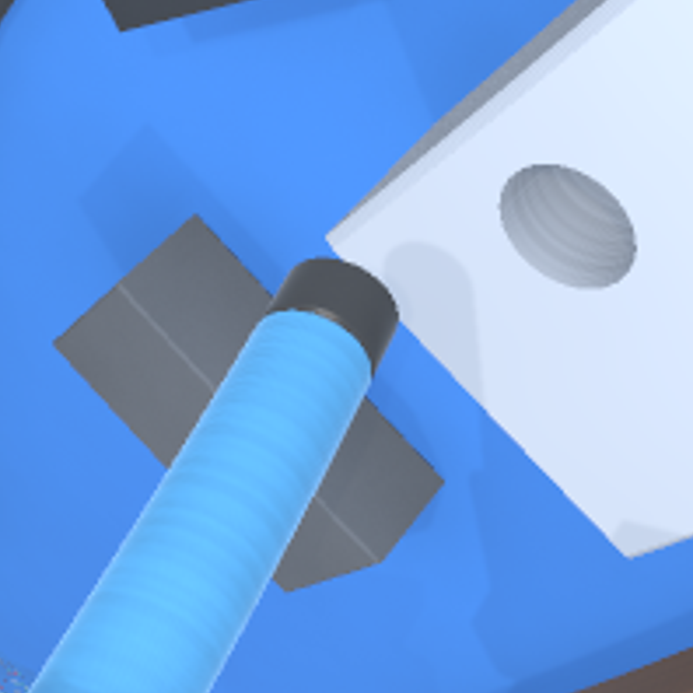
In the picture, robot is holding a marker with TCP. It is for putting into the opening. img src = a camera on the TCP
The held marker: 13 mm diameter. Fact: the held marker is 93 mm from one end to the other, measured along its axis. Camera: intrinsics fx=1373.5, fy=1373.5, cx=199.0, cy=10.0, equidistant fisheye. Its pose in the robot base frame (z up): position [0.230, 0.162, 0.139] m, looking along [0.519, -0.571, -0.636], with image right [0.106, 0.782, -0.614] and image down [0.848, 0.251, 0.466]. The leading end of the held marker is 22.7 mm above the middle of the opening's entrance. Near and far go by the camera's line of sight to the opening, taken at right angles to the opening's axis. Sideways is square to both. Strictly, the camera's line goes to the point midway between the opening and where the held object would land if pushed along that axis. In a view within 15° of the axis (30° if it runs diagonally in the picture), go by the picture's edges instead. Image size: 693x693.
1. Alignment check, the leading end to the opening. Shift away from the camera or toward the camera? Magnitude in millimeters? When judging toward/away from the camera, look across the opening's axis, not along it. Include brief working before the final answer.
Leading end at [344, 298], opening at [566, 228]
Gap along the axis ≈ 22.7 mm
Pushed straight in, it lands at [450, 181]
Its miss has a component of 38.2 px away from the camera
Scale that way ≈ 6.01 px/mm
Offset = 38.2 / 6.01 = 6.4 mm
Answer: toward, 6.4 mm
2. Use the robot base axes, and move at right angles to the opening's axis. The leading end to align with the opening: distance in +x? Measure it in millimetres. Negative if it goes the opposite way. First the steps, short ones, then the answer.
Move right ≈ 13.7 mm, along [0.47, 0.88, 0.00]
Move away from the camera ≈ -6.4 mm, along [0.88, -0.47, 0.00]
x: 13.7 × 0.47 + -6.4 × 0.88 = 0.8 mm
Answer: 0.8
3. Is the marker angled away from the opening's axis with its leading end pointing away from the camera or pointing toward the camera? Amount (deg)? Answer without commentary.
away, 7°
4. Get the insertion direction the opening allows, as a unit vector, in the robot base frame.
[0.00, 0.00, -1.00]
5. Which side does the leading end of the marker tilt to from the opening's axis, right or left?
left
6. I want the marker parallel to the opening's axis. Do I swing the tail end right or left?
left
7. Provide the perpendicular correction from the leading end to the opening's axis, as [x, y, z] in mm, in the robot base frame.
[0.8, 15.1, 0.0]
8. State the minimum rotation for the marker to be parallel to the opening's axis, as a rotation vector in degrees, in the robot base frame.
[13, 0, 0]
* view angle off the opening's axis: 46°
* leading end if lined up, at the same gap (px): [467, 355]
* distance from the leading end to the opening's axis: 15.1 mm
